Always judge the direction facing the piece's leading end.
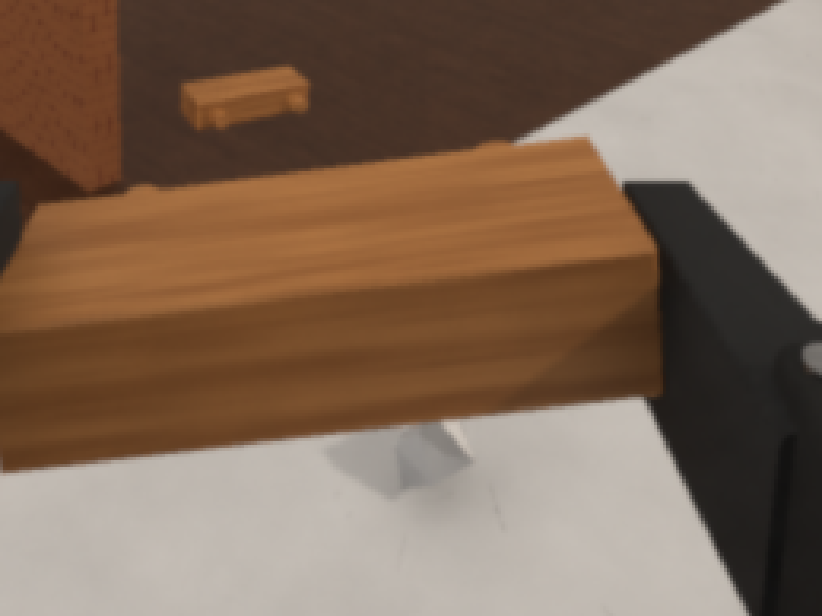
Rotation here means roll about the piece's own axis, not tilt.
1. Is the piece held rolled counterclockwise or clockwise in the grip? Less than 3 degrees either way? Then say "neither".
Clockwise
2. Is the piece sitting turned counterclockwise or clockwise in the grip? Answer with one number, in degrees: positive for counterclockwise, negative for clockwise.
-7.8
